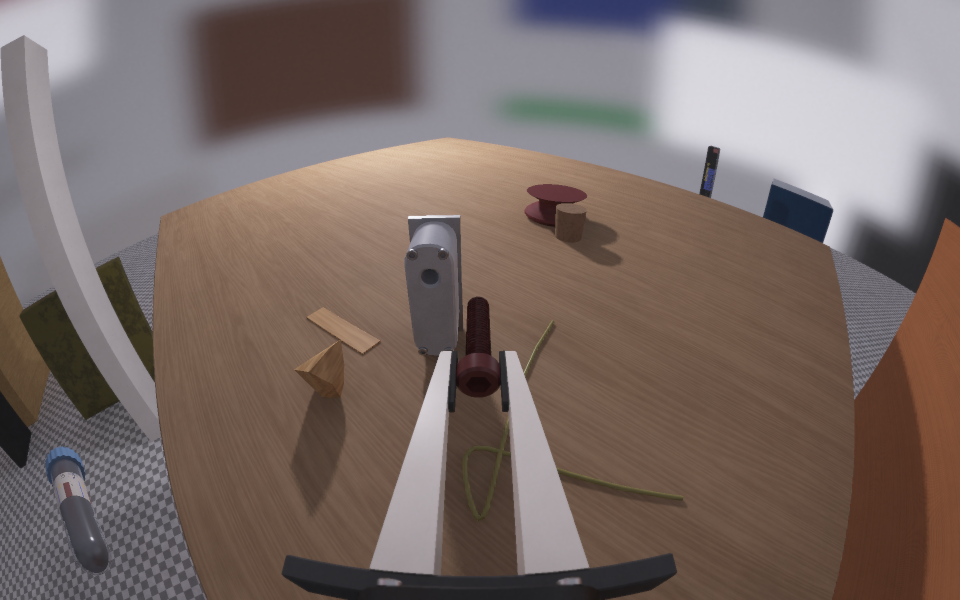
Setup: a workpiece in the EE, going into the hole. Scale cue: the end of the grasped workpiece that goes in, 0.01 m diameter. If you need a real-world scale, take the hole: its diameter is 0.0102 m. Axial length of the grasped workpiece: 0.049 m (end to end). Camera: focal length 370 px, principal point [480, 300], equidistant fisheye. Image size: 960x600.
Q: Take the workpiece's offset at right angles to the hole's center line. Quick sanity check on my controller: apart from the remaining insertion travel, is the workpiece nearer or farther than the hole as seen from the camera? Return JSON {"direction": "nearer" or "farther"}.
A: {"direction": "nearer"}

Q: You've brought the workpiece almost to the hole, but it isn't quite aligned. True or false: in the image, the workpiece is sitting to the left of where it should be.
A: False
